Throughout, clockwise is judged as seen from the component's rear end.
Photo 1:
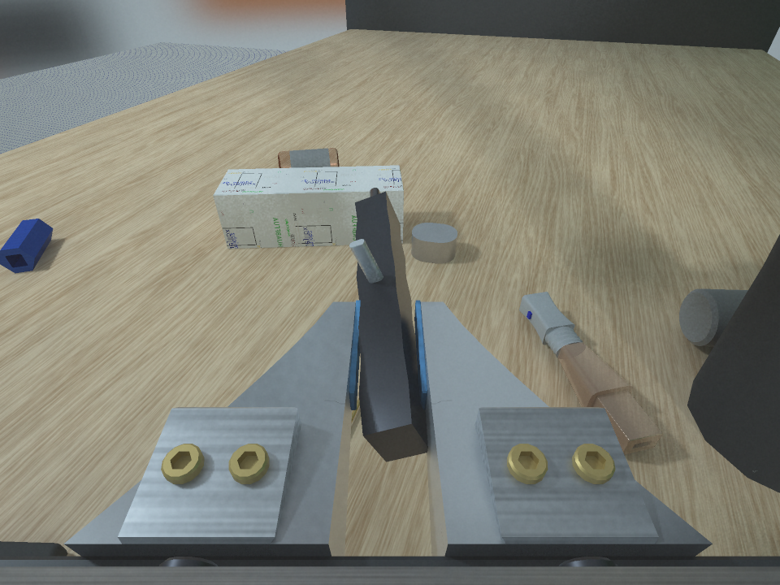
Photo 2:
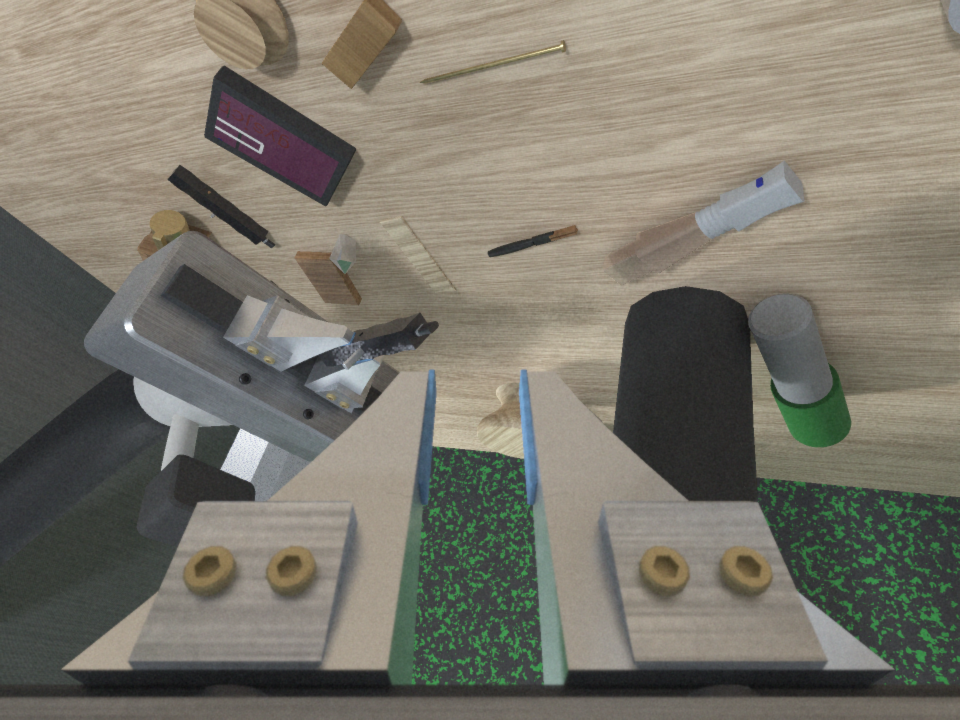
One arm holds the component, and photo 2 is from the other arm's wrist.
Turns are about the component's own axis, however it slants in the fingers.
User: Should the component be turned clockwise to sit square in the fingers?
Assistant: Yes
